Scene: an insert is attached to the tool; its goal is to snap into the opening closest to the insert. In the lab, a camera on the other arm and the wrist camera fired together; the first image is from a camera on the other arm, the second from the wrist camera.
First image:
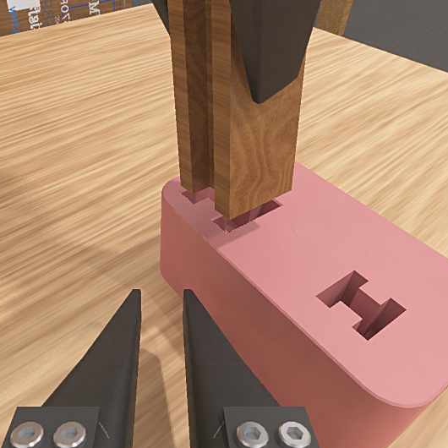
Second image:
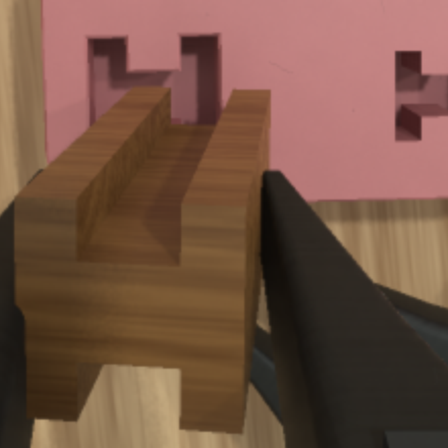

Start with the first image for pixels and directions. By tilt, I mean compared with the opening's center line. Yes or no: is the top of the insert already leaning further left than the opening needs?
yes

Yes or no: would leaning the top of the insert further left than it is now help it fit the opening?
no

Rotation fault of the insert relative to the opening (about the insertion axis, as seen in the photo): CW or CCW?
CW

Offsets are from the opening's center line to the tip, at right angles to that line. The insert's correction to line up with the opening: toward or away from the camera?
Away

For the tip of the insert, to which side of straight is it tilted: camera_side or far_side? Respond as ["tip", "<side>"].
["tip", "camera_side"]

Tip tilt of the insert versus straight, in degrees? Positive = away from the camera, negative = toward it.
-4.8°

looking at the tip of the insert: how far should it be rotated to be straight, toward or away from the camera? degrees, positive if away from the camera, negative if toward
+4.8°
